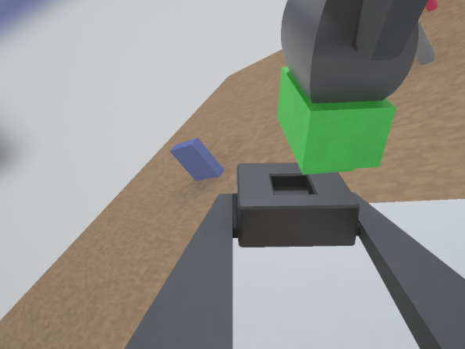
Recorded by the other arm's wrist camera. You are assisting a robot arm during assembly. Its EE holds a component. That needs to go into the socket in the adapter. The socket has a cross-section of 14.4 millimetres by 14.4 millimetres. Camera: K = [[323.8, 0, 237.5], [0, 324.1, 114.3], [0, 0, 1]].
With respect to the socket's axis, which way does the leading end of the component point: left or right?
left
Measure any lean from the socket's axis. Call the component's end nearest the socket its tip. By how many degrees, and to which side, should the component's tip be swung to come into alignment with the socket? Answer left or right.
4 degrees, right
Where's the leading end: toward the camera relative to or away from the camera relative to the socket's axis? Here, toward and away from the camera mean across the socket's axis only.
toward
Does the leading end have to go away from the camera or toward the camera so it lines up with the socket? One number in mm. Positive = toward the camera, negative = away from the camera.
-33.4
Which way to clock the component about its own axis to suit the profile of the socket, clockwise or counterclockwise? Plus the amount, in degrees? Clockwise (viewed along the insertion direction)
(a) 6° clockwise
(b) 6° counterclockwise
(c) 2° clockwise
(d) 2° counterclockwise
a
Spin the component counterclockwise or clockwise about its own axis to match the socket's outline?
clockwise
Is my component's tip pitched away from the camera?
Yes.
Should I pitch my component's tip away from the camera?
No.
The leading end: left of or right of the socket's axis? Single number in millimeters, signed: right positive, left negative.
7.6
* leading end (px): (319, 157)
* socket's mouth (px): (291, 183)
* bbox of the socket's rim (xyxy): [270, 174, 315, 193]
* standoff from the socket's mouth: 26.9 mm
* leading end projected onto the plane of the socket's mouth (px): (312, 246)
